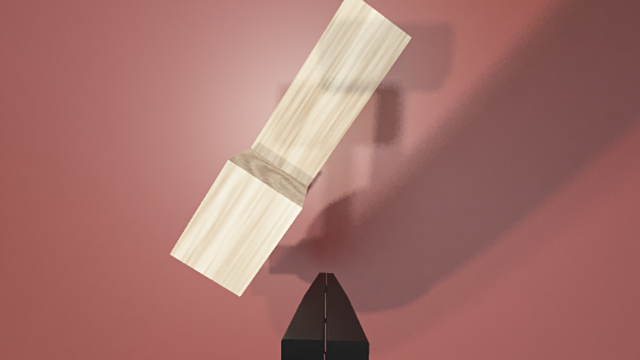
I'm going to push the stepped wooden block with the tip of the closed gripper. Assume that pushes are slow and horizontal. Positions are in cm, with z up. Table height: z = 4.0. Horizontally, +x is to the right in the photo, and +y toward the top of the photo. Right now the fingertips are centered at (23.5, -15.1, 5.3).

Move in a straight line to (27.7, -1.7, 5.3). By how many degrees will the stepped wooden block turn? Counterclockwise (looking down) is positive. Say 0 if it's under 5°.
0
